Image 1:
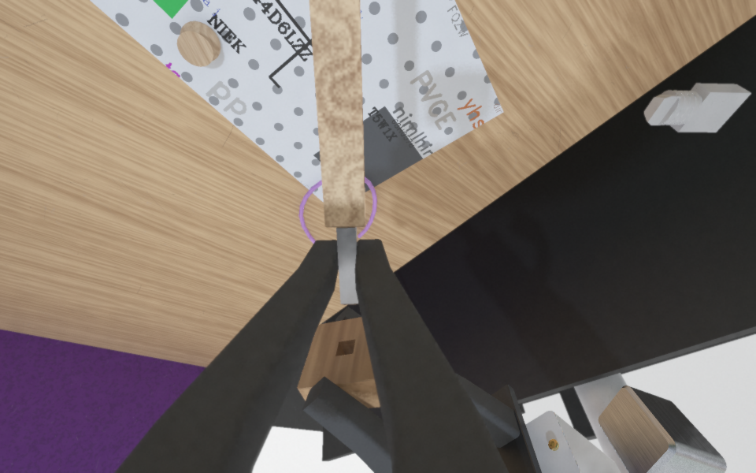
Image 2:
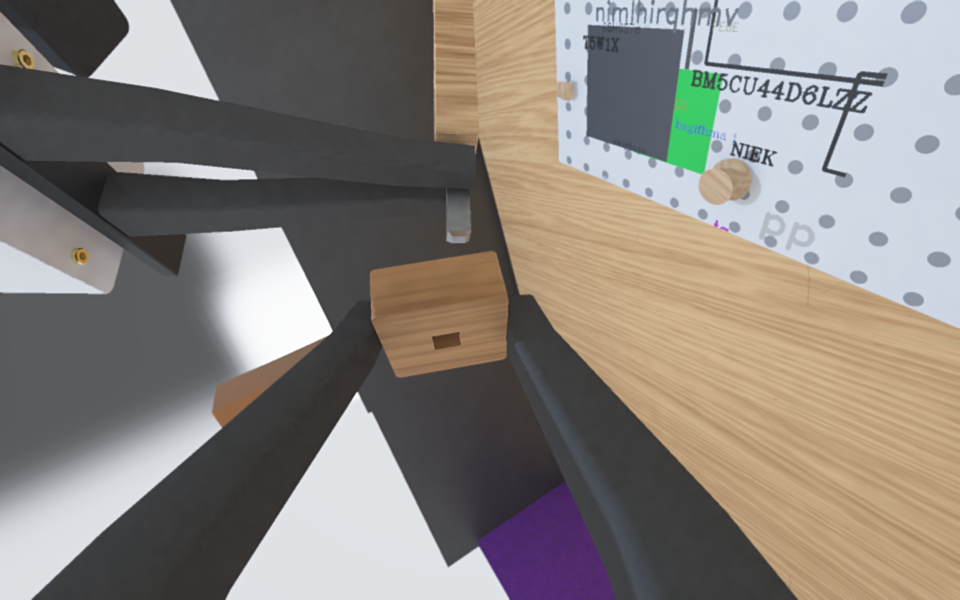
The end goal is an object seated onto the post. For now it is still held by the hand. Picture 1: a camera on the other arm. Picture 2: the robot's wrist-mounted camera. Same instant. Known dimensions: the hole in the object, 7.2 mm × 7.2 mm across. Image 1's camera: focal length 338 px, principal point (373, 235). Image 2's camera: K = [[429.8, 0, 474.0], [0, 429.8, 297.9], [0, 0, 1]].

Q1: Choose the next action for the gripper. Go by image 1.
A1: Tilt the object's tail end 17° left and 5° toward the camera, pivoting on its leading end. Turn it 7° clockwise, as seen from its tail end. Shift the object 0.3 cm right and 0.5 cm away from the camera. Then slide it straight on.

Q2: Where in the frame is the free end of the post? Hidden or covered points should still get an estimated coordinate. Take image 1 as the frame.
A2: (350, 301)

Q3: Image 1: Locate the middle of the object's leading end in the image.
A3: (345, 347)

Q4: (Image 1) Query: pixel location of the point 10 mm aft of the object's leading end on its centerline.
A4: (354, 364)

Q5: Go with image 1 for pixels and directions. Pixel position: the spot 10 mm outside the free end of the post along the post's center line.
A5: (351, 323)

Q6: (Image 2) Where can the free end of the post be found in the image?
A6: (458, 239)

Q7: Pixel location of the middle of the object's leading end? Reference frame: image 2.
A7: (439, 296)

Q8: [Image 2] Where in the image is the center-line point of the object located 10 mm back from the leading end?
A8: (444, 326)

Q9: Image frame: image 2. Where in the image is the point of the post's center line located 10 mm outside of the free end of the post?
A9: (459, 270)

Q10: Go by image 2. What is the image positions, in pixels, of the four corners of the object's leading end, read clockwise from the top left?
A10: (368, 269), (496, 249), (496, 318), (393, 335)

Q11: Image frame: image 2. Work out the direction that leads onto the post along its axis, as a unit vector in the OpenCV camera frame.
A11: [-0.04, -0.94, 0.33]

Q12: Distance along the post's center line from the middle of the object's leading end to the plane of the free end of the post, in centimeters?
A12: 1.7 cm

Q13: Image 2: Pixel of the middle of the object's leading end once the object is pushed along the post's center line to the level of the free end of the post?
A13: (439, 242)

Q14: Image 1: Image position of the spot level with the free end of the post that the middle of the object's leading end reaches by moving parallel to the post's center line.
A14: (343, 310)
